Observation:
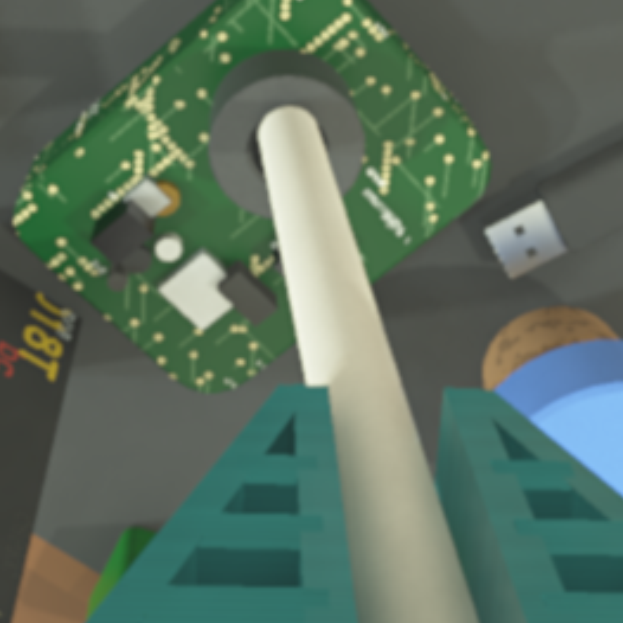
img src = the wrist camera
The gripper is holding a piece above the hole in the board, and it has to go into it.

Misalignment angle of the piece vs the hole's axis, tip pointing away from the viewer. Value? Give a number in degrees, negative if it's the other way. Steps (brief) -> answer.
If it were straight, the piece would be seen about 23° from end-on
It's seen about 25° from end-on
Its rear end leans 25 - 23 = 2° away from the viewer, so its tip points toward the viewer
=> -2
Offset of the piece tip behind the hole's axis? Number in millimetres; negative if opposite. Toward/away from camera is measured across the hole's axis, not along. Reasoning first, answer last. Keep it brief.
Tip at (288, 133), hole at (287, 150)
Gap along the axis ≈ 2.1 mm
Pushed straight in, it lands at (287, 128)
Its miss has a component of 22.1 px toward the viewer
Scale that way ≈ 6.08 px/mm
Offset = 22.1 / 6.08 = 3.6 mm
=> -3.6
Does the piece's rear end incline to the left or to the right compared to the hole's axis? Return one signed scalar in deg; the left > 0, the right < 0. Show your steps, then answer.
Tip at (288, 133)
50 mm back along its center line: (339, 332)
If it were straight, that would be at (315, 325)
The difference has a component of 23.4 px to the right
At about 9.67 px/mm, that's 23.4 / 9.67 = 2.4 mm
Its rear end leans asin(2.4 / 50) = 3° that way, so its tip points to the left
=> -3
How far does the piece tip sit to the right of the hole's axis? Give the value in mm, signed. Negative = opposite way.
+0.5
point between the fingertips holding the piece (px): (382, 436)
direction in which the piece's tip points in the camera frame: [-0.12, -0.34, 0.93]
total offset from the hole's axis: 3.7 mm
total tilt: 3°
